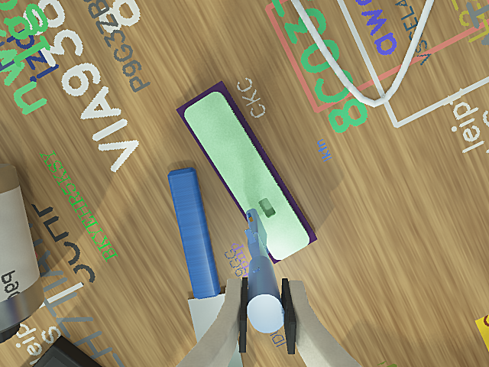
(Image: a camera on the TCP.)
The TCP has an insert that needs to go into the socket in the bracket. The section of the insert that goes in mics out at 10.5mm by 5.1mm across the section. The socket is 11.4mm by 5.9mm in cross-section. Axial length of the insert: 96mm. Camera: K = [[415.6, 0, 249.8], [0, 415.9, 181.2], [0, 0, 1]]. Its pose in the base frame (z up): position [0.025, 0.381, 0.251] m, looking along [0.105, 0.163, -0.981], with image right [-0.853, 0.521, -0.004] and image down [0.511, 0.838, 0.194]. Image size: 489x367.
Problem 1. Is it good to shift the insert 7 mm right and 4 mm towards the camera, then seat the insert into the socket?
Not yet. Swing the insert's tail end 2° towards the camera, pivoting on its tip. Twist it 8° counterclockwise, as seen from its tail end. Then make that move, and guide it straight in.
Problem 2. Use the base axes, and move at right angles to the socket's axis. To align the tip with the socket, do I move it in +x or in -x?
-x
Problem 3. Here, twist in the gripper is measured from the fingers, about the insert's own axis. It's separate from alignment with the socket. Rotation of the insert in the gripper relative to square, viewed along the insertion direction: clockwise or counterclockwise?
Counterclockwise
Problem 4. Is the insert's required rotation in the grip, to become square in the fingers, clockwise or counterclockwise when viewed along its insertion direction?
Clockwise
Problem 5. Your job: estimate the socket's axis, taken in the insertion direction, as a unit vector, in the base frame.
[0.00, 0.00, -1.00]
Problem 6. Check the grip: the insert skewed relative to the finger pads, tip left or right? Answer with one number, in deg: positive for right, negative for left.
-1
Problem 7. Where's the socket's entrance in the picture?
(267, 207)
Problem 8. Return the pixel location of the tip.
(256, 220)
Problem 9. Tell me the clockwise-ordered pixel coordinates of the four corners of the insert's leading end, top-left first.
(248, 214), (256, 210), (263, 226), (255, 229)
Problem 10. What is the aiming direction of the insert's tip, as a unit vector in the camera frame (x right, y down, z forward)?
[-0.02, -0.23, 0.97]
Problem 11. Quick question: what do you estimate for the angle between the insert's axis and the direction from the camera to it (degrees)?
19°
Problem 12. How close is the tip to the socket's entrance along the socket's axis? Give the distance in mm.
Hard to tell when looking along the axis: about 6 to 31 mm. A look from the side would settle it.
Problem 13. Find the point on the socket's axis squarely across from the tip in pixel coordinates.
(267, 213)
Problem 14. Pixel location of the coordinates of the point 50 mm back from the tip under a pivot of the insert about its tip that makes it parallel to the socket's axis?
(257, 253)
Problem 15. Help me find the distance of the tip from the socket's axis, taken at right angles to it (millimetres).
8 mm
